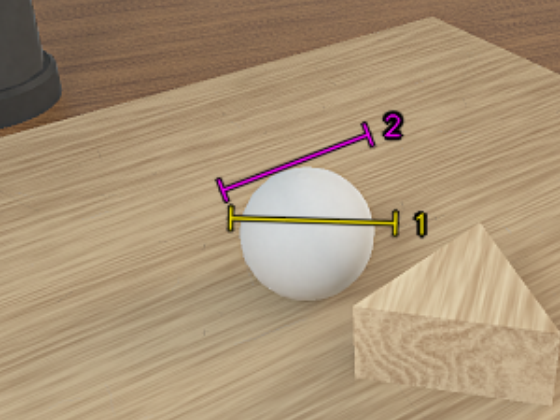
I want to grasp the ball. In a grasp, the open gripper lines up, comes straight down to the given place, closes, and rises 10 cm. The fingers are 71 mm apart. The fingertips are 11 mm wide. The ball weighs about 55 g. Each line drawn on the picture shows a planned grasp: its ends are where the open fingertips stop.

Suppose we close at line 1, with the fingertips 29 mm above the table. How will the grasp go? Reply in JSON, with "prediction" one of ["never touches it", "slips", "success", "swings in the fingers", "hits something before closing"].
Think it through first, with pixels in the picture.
Open fingertips: [230, 218] and [395, 223]
Way in: clear.
The fingers overlap it by 27 mm from their tips.
Width at the pads: 55 mm
Once gripped, the pads press on it about 15° from head-on.
Weight: about 55 g
Center of mass: [307, 234], 8 mm horizontally from the middle of where it's gripped
The pads can hold that.
Answer: {"prediction": "success"}
